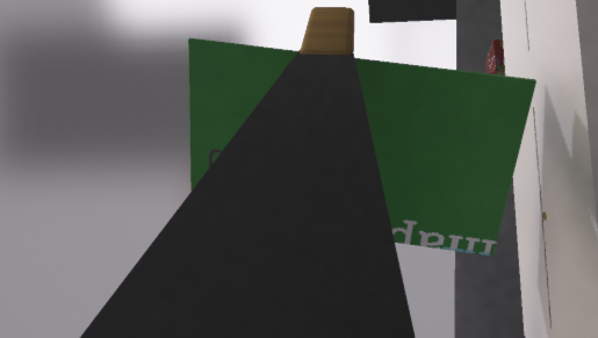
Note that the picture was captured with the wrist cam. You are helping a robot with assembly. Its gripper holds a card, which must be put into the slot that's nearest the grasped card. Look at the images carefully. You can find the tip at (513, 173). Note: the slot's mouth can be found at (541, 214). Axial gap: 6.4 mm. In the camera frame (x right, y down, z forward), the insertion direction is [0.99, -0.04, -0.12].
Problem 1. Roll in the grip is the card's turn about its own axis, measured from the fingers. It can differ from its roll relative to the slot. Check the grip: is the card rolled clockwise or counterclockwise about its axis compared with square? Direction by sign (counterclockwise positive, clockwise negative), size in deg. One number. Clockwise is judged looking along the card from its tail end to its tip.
0
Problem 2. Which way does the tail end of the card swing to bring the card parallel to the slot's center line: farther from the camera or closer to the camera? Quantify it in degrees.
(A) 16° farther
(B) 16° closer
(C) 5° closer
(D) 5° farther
D
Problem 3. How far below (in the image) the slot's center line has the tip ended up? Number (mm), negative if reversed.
-10.3
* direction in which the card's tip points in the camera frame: [0.99, 0.12, -0.06]
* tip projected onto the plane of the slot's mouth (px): (538, 173)
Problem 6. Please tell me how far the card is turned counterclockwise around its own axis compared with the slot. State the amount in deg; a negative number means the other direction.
-33
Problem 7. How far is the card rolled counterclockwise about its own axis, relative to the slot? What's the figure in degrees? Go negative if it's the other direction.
-33
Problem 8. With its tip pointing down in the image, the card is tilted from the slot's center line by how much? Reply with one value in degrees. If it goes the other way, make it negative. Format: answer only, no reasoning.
8
